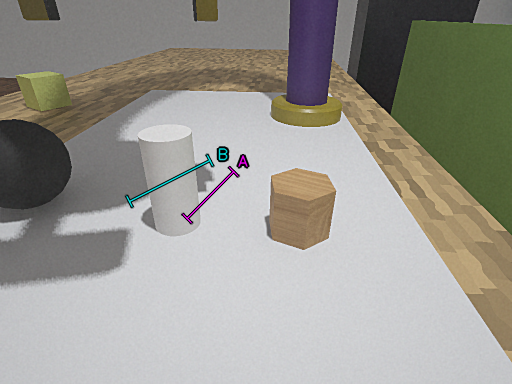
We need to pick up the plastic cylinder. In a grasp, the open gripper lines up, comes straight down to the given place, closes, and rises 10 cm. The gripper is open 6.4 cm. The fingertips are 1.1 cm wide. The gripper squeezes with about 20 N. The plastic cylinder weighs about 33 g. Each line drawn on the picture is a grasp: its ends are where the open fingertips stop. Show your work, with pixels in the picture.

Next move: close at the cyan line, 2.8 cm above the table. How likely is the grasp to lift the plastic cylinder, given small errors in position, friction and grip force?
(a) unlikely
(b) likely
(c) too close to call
Open fingertips: [129, 201] and [209, 160]
Way in: clear.
The fingers overlap it by 3.1 cm from their tips.
Width at the pads: 2.7 cm
Once gripped, the pads press on it head-on.
Weight: about 33 g
Center of mass: [172, 181], 0.4 cm horizontally from the middle of where it's gripped
The pads can hold that.
Answer: b
